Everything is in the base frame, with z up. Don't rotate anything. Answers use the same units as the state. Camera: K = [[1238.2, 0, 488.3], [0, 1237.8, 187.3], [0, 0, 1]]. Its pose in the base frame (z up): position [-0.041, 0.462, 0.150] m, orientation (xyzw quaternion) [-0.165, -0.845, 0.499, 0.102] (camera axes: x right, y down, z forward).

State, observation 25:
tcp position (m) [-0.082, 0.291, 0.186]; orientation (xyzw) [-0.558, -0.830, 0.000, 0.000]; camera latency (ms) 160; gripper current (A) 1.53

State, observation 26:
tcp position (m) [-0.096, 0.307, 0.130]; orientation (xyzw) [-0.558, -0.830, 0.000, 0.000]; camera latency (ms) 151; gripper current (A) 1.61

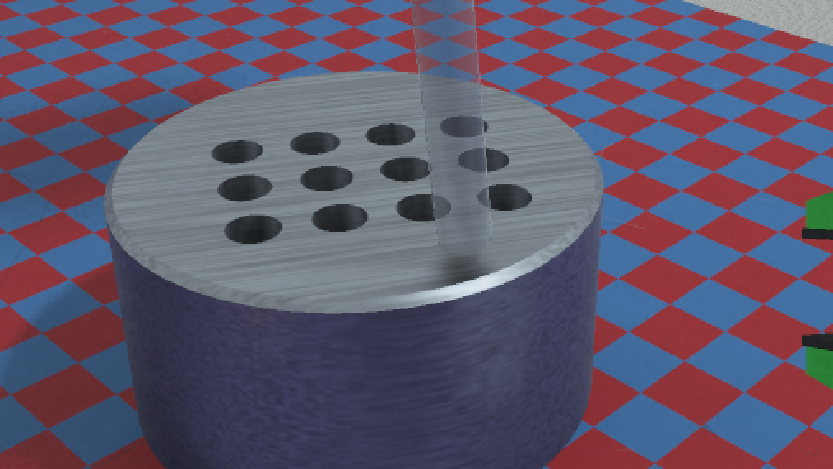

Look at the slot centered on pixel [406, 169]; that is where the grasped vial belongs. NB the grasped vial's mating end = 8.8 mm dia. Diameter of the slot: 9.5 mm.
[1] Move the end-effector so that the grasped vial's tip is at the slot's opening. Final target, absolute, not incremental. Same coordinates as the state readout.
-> [-0.097, 0.276, 0.127]
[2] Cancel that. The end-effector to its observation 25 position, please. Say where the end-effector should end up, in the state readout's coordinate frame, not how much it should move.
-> [-0.082, 0.291, 0.186]
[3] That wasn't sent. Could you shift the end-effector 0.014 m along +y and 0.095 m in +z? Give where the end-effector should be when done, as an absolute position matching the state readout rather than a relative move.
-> [-0.096, 0.321, 0.225]
